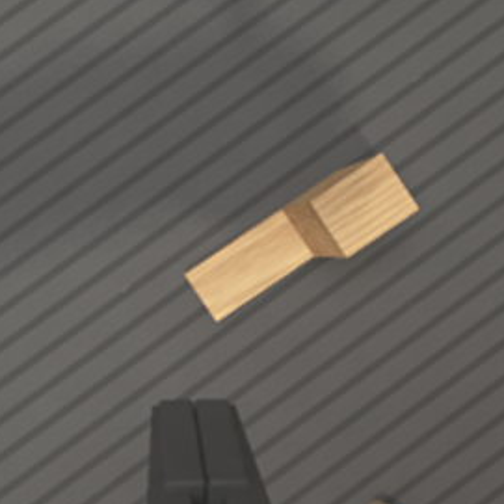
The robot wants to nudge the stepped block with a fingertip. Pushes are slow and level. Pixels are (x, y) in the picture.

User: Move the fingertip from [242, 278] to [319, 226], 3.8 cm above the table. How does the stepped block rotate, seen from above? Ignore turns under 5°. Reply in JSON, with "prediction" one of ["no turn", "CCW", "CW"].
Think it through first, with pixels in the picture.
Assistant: In the picture, it goes mostly right.
The center of mass is at [321, 221]. Projected to the push's height, it's at [329, 220].
The push's line passes through the center of mass.
Pushing right, through the center of mass, slides it with almost no turn.
Answer: {"prediction": "no turn"}
